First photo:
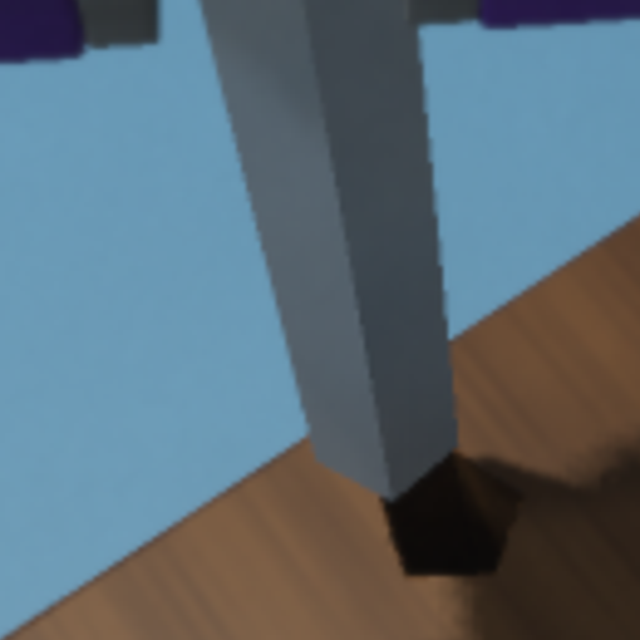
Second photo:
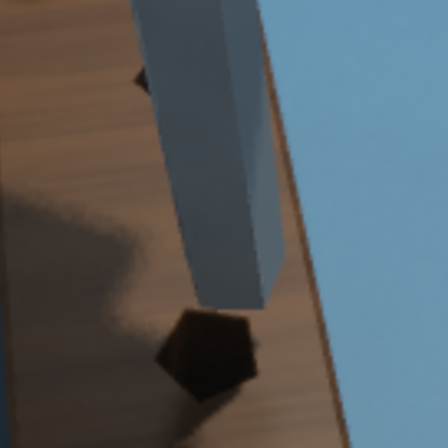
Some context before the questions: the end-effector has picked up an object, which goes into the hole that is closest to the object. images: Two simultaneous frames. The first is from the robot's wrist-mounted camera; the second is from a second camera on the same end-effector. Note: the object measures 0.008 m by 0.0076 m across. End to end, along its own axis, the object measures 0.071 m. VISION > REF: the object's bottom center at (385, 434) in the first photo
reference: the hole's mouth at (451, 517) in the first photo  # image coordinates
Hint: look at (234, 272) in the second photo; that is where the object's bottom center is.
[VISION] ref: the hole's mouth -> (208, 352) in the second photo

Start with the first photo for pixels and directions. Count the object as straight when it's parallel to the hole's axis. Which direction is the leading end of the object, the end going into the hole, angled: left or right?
left

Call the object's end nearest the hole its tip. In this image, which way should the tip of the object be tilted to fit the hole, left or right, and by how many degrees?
Right, 2 degrees

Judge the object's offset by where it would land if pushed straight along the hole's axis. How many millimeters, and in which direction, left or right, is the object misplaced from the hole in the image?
2.5 mm, left

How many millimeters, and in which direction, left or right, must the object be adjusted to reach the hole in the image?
2.5 mm, right

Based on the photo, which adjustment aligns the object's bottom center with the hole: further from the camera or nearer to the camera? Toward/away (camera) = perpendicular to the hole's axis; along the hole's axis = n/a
nearer

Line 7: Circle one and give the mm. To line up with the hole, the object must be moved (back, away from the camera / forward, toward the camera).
Forward, toward the camera, 1.6 mm

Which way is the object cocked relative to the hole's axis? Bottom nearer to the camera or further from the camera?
further
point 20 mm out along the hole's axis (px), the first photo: (416, 364)
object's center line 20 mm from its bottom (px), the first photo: (359, 282)
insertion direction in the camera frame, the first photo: [0.10, 0.48, 0.87]
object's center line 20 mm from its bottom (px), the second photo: (211, 133)
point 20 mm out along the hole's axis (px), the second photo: (205, 226)
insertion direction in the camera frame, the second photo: [0.00, 0.63, 0.78]
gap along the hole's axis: 0.0096 m
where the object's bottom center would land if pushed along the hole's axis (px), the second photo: (234, 329)
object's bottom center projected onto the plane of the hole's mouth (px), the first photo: (404, 503)

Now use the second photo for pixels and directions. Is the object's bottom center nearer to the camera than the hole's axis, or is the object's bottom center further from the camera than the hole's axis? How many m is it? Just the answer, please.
further, 0.0020 m

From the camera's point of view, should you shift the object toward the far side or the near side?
The near side
